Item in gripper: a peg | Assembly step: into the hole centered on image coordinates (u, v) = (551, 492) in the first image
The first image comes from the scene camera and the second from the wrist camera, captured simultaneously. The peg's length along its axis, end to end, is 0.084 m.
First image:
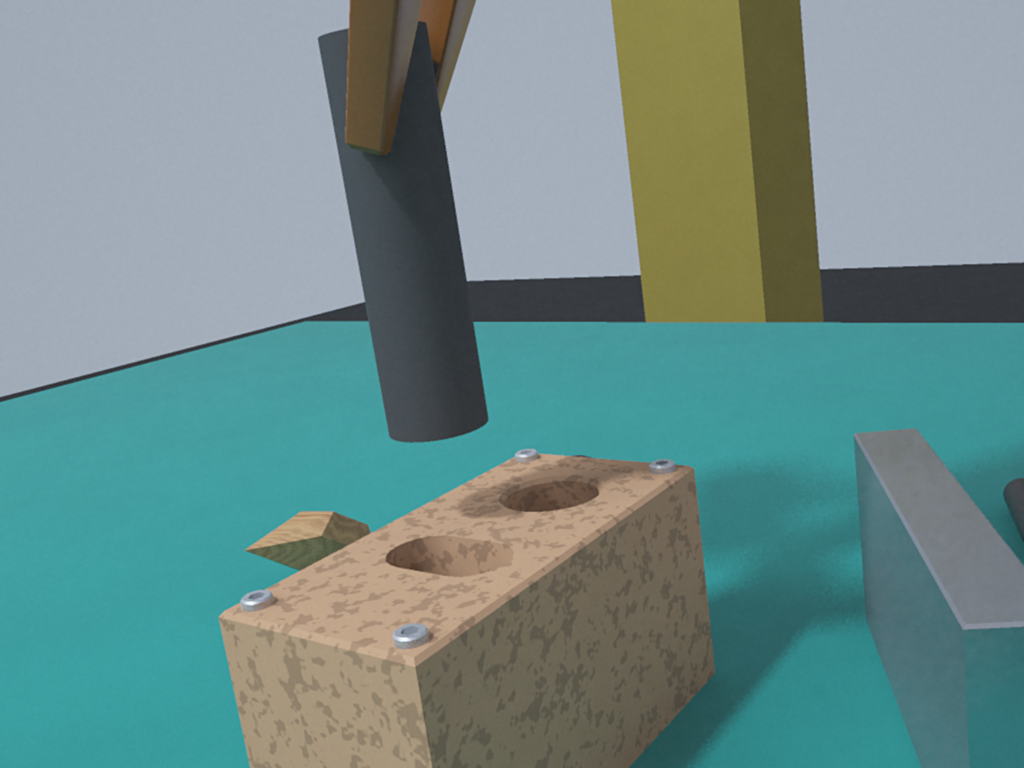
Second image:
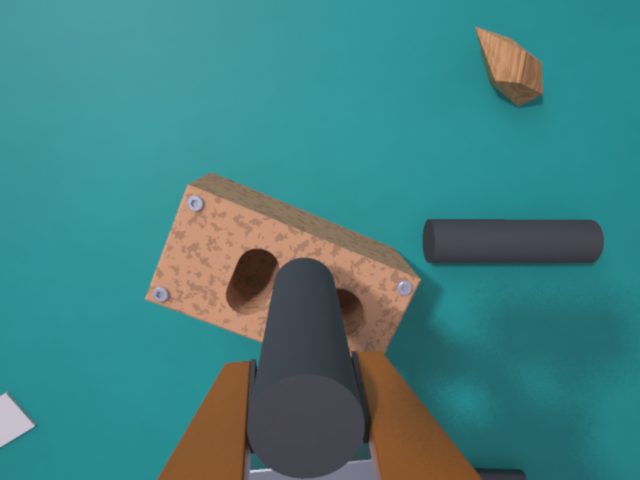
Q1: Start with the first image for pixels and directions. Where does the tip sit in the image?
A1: (438, 426)

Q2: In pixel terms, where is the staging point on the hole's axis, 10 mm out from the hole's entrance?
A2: (545, 452)

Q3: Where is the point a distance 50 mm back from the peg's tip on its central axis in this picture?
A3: (400, 200)

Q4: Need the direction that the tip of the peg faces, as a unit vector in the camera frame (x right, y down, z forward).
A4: [0.14, 0.96, 0.22]

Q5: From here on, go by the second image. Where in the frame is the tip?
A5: (304, 287)

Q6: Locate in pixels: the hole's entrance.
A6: (337, 315)

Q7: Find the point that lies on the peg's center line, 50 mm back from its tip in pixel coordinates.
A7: (305, 347)

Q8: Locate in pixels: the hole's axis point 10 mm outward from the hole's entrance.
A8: (339, 324)

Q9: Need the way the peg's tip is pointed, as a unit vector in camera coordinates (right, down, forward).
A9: [-0.04, -0.22, 0.97]

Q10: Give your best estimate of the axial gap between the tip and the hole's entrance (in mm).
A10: 21.9 mm

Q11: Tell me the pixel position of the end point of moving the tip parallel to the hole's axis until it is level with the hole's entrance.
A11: (303, 269)

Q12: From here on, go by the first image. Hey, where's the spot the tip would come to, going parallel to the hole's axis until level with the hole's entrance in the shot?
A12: (453, 519)

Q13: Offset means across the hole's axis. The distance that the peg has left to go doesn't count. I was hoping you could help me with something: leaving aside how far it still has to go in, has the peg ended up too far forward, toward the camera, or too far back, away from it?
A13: forward

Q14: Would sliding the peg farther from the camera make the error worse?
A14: No
